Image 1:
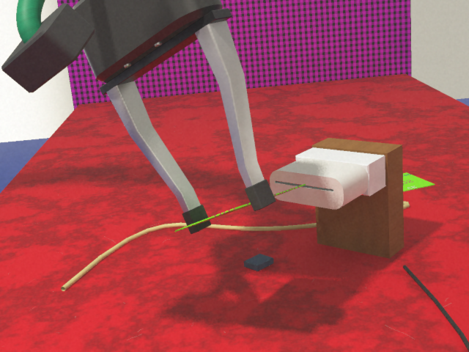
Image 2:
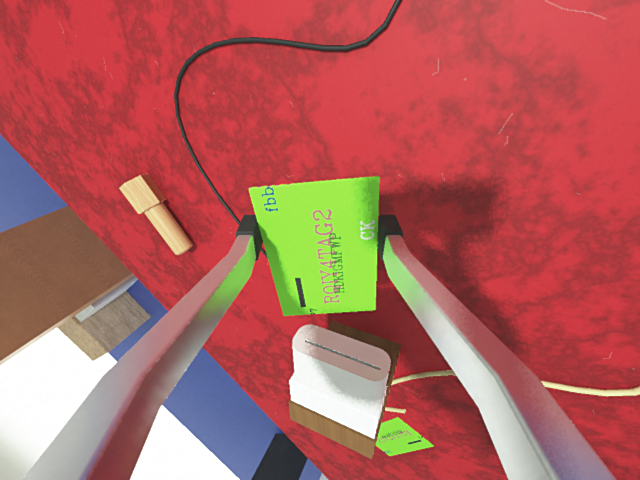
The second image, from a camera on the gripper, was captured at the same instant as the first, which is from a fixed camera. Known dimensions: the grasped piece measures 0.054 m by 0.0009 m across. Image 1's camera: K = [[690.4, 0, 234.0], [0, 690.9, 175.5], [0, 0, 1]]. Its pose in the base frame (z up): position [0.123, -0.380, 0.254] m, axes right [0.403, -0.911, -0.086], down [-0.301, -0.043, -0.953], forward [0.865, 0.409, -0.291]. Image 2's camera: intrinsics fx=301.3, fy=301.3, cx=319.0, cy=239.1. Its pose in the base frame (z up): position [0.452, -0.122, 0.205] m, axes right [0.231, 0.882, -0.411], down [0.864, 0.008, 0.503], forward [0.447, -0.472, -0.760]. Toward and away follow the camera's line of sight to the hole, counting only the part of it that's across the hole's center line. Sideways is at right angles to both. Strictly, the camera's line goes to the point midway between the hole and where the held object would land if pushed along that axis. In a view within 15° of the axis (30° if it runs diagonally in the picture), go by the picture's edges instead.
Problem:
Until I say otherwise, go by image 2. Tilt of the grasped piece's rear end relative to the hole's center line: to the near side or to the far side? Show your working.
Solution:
Tip at [329, 312]
50 mm back along its center line: [321, 248]
If it were straight, that would be at [330, 242]
The difference has a component of 5.8 px to the near side
At about 1.16 px/mm, that's 5.8 / 1.16 = 5.0 mm
Its rear end leans asin(5.0 / 50) = 6° that way, so its tip points to the far side
So: Near side
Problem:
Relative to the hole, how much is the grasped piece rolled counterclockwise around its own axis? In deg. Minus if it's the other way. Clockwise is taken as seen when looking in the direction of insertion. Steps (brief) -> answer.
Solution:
Across its tip, its midline runs from [286, 315] to [372, 309]
Matched to the hole, that would run from [291, 301] to [371, 325]
So it's rolled about 24° counterclockwise
So: 24
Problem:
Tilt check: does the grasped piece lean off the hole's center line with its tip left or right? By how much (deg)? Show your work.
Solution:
Tip at [329, 312]
50 mm back along its center line: [321, 248]
If it were straight, that would be at [330, 242]
The difference has a component of 9.0 px left
At about 2.03 px/mm, that's 9.0 / 2.03 = 4.4 mm
Its rear end leans asin(4.4 / 50) = 5° that way, so its tip points right
So: 5° right
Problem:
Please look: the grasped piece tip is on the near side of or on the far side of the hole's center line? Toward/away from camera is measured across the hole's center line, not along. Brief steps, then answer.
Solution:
Image 2: tip at [329, 312], hole at [340, 354]
Image 1: tip at [276, 195], hole at [303, 186]
Let g be the gap along the axis, d the offset away from image 2's camera, and s the offset to the right in image 2
s ≈ -8.6 mm
In image 2 it looks 22.2 mm out along the axis: 0.59 g + 0.81 d + 0.03 s = 22.2
In image 1 it looks -3.4 mm across the axis (down is positive): 0.98 d - 0.18 s = -3.4
Solving: g = 45.0 mm, d = -5.0 mm
So: Near side
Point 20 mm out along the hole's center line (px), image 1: [289, 193]
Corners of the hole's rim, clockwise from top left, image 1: [275, 181], [332, 189], [332, 191], [275, 182]
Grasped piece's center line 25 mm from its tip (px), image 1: [257, 201]
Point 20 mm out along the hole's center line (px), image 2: [342, 334]
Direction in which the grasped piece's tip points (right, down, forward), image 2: [0.10, 0.78, 0.62]
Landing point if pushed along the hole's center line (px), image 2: [327, 359]
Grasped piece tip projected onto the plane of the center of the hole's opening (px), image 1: [309, 177]
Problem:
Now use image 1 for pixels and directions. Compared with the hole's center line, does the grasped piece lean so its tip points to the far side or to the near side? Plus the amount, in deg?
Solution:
6° to the far side
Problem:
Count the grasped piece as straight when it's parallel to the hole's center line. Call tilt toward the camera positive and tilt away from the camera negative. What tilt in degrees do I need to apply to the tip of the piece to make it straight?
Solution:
+6°
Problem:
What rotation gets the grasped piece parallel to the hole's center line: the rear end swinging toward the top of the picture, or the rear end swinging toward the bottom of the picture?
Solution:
Down
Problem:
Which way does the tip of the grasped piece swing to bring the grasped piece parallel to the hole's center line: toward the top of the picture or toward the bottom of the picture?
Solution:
Up
